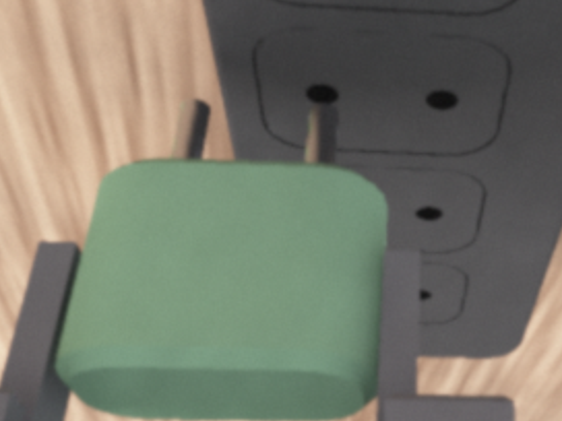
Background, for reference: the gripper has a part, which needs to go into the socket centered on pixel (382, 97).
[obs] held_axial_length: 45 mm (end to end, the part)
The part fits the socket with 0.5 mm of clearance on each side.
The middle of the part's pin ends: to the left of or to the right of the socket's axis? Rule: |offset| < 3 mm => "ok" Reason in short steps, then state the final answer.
Tip at (261, 107), socket at (382, 97)
Gap along the axis ≈ 6.7 mm
Pushed straight in, it lands at (265, 72)
Its miss has a component of 118.3 px to the left
Scale that way ≈ 6.47 px/mm
Offset = 118.3 / 6.47 = 18.3 mm
=> Left

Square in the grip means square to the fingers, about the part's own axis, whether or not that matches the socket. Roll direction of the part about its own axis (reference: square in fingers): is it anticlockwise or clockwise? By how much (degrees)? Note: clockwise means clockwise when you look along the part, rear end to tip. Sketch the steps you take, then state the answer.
Across its tip, its midline runs from (182, 104) to (338, 109)
Square in the fingers, that would run from (182, 104) to (338, 109)
So it's rolled about 0°
=> 0°

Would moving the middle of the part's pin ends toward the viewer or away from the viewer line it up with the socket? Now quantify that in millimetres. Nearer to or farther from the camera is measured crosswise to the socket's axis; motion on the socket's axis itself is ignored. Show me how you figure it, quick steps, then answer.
Tip at (261, 107), socket at (382, 97)
Gap along the axis ≈ 6.7 mm
Pushed straight in, it lands at (265, 72)
Its miss has a component of 12.4 px toward the viewer
Scale that way ≈ 3.94 px/mm
Offset = 12.4 / 3.94 = 3.1 mm
=> 3.1 mm away
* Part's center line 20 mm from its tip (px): (244, 223)
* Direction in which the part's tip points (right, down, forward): [-0.01, -0.83, 0.55]
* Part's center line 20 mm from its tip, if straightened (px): (244, 223)
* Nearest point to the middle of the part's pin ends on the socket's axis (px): (380, 131)
